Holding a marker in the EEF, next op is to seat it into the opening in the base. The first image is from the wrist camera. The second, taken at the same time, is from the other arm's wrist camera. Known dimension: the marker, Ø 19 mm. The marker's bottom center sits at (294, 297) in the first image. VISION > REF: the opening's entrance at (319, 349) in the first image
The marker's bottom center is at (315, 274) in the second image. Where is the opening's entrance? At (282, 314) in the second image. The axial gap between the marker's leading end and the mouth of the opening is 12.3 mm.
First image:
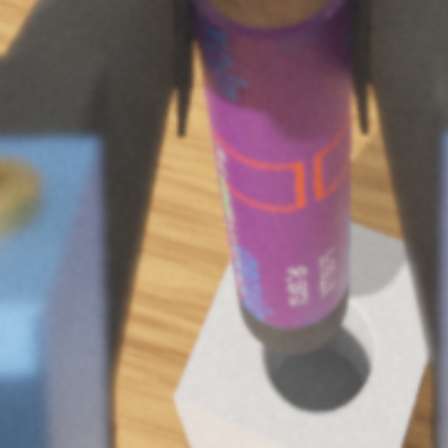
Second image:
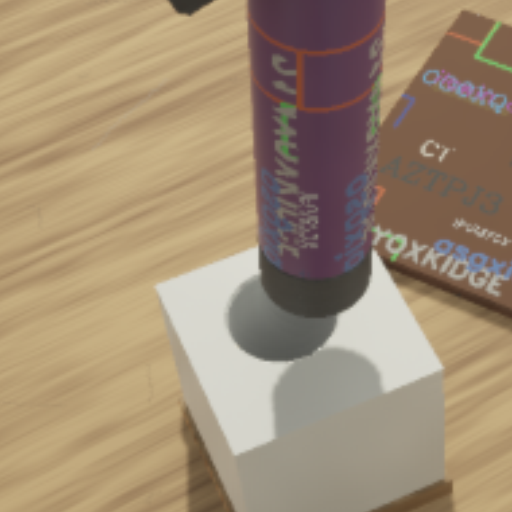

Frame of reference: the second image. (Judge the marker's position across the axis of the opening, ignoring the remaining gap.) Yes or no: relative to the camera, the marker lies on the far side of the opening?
No
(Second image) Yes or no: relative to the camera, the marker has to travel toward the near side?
No
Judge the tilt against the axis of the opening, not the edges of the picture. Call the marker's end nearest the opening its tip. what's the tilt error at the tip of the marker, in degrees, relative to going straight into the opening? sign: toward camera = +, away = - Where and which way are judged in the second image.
-3°
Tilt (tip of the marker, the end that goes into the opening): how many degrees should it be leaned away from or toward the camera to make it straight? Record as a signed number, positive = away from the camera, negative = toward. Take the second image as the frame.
-3°
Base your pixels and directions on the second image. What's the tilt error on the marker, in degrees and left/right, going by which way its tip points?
4° left
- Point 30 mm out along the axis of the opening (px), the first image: (321, 297)
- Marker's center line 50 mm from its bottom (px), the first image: (283, 158)
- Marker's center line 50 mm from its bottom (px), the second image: (316, 81)
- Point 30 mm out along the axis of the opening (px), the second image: (266, 208)
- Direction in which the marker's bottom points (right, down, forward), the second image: [-0.09, 0.58, 0.81]
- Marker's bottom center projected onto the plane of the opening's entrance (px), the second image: (320, 315)
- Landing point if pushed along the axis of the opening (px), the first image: (294, 318)
